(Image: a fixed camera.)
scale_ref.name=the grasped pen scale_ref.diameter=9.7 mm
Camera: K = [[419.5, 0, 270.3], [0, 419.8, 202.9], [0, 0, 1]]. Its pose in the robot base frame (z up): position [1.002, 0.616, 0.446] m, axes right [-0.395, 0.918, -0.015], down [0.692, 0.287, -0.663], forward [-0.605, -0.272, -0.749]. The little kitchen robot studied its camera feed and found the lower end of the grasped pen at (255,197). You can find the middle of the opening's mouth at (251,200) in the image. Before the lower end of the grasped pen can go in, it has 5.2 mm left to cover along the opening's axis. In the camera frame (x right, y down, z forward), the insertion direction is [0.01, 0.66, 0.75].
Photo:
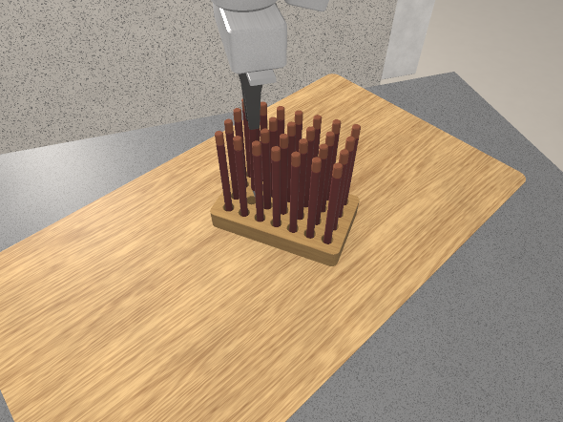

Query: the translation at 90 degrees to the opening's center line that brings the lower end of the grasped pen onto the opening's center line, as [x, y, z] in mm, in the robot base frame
[2.6, -4.0, 0.0]
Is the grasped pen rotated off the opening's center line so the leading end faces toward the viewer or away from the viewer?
Away
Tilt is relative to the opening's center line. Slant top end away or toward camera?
away
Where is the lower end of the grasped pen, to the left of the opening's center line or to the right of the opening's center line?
Right
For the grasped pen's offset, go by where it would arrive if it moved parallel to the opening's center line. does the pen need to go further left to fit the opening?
yes
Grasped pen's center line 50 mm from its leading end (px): (254,170)
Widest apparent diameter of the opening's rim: 11 px
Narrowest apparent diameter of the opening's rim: 8 px
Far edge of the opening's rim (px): (251,196)
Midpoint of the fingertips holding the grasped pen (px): (252,123)
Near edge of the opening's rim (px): (252,204)
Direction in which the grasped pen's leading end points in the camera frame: [-0.01, 0.64, 0.77]
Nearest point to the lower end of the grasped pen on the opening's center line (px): (251,197)
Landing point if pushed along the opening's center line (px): (255,199)
